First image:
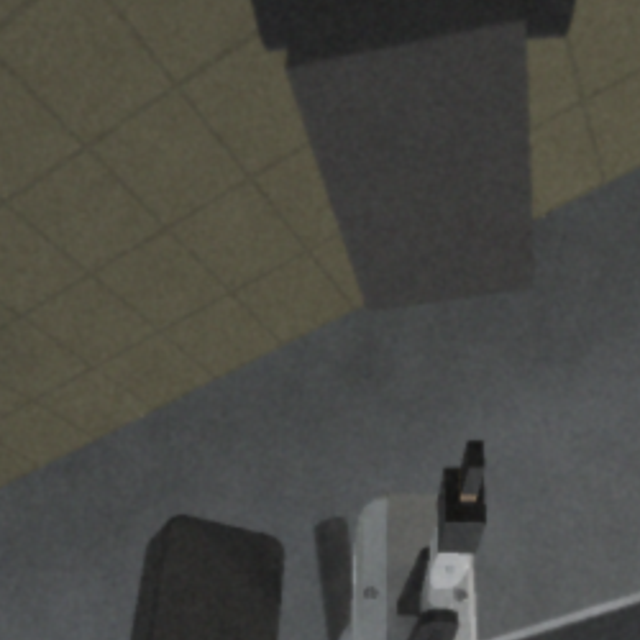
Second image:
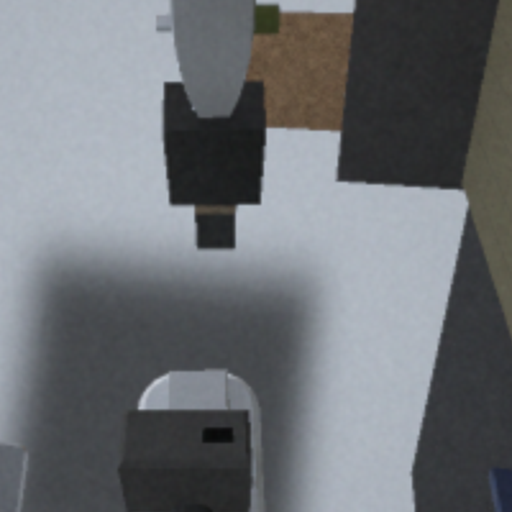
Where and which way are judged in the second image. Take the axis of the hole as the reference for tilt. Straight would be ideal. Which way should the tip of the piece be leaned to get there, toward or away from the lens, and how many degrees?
Toward the lens, 14°

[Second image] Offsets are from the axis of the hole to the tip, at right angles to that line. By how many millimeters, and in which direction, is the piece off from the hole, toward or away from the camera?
2.6 mm toward the camera

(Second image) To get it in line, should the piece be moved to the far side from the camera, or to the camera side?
To the far side from the camera, 2.6 mm.
